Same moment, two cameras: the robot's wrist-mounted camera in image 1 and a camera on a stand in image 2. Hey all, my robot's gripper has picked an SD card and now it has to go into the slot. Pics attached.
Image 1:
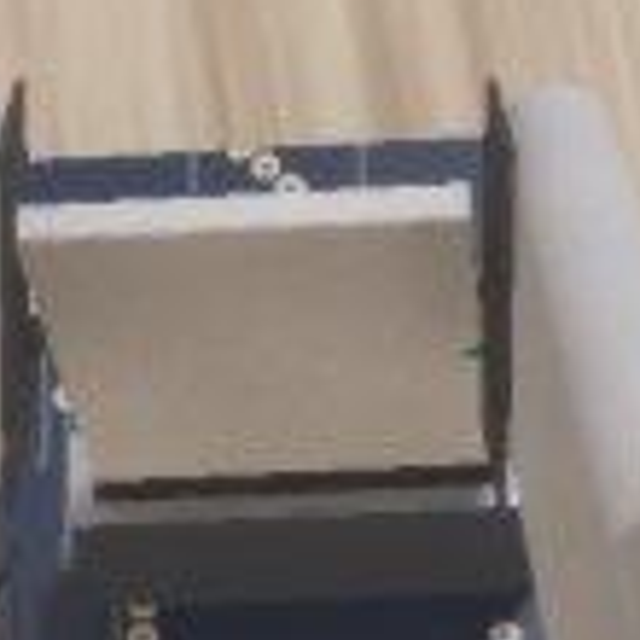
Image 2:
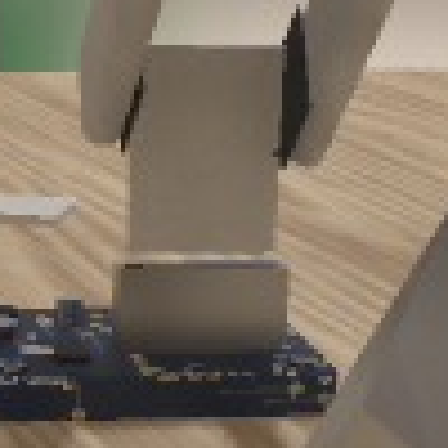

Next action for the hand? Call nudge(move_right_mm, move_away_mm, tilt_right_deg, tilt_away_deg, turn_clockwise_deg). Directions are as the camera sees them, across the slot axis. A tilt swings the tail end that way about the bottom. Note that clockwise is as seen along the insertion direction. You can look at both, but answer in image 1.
nudge(0.0, 0.1, 0, 0, 0)
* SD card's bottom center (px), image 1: [293, 456]
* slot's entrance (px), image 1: [296, 469]
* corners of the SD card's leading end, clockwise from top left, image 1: [97, 450], [492, 431], [493, 463], [96, 481]
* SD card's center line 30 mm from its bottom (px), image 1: [244, 229]
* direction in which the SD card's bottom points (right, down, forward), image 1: [0.10, 0.44, 0.89]
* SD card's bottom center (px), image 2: [201, 251]
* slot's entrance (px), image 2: [200, 264]
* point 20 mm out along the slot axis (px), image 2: [204, 137]
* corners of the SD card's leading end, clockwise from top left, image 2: [126, 251], [271, 249], [275, 252], [129, 253]
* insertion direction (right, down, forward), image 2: [-0.04, 0.91, 0.41]
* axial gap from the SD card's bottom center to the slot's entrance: 2 mm
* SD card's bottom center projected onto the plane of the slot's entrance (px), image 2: [200, 264]
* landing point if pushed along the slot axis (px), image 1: [296, 471]
